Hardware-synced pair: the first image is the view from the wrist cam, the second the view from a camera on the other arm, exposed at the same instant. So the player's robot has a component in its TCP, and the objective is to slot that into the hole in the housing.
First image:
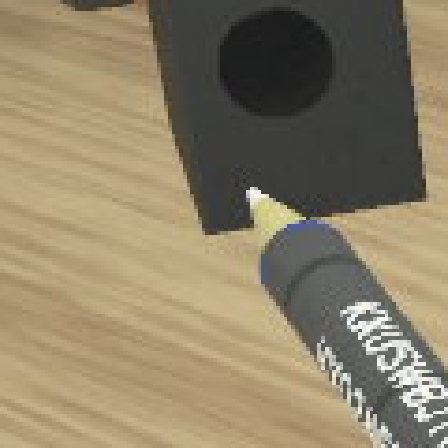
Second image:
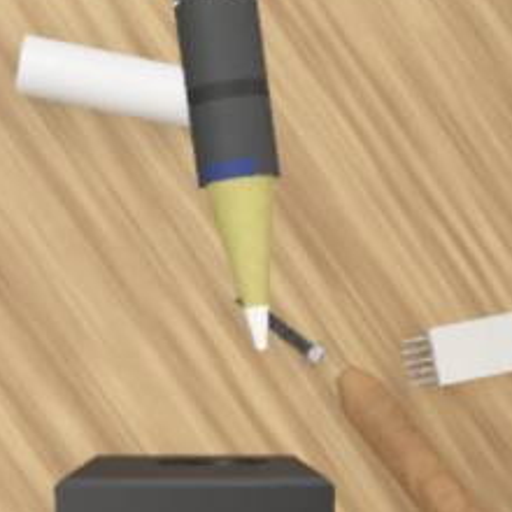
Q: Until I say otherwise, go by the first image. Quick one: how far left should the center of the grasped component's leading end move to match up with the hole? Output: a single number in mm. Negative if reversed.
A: -6.0

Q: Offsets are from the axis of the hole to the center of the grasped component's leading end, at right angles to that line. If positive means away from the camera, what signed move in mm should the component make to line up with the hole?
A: -5.9 mm

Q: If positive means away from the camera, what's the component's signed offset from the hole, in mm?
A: +5.9 mm

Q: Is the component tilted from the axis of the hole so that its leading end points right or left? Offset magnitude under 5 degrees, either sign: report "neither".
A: Left

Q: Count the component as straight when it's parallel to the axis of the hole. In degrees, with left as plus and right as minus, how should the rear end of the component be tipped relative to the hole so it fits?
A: +8°
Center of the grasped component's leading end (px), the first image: (252, 192)
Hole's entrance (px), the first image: (276, 63)
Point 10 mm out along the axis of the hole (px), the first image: (295, 109)
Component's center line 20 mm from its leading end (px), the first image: (321, 285)
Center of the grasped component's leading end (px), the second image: (261, 348)
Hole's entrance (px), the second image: (212, 462)
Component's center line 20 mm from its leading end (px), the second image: (233, 134)
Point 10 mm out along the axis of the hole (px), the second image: (211, 350)
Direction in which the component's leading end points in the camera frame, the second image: [0.14, 0.99, 0.10]
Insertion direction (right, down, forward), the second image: [0.00, 1.00, 0.08]
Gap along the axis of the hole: 10.3 mm
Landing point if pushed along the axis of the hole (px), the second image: (261, 458)
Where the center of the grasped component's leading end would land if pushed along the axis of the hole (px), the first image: (234, 144)

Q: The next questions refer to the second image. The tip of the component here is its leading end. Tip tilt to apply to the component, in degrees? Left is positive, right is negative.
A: +8°
